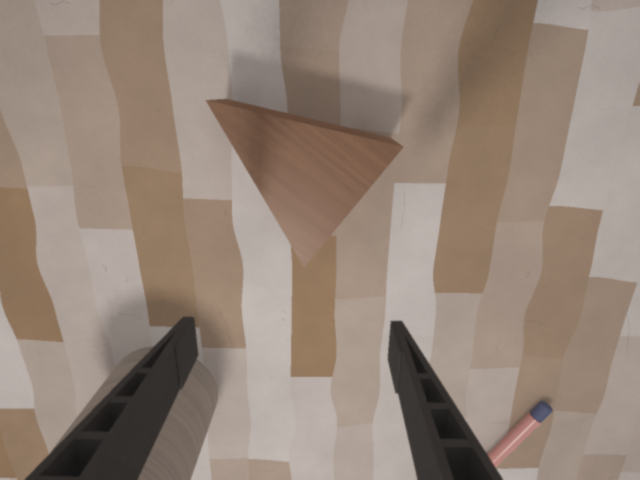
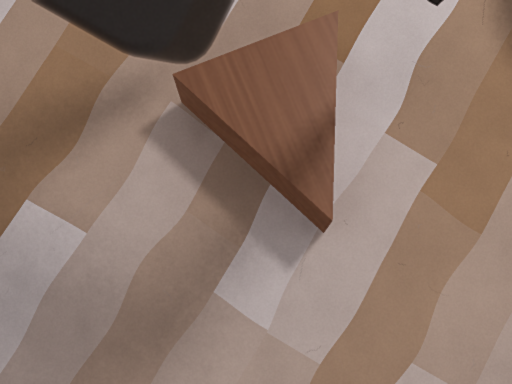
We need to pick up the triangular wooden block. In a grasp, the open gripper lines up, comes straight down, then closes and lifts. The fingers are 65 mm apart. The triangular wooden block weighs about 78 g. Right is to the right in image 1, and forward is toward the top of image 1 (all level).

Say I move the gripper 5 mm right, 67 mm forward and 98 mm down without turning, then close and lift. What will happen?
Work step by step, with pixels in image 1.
Open fingertips: (250, 114) and (377, 116)
Their height above the table: 15 mm
Way in: a finger hits the triangular wooden block at (238, 107).
Answer: A finger hits the triangular wooden block on the way in.
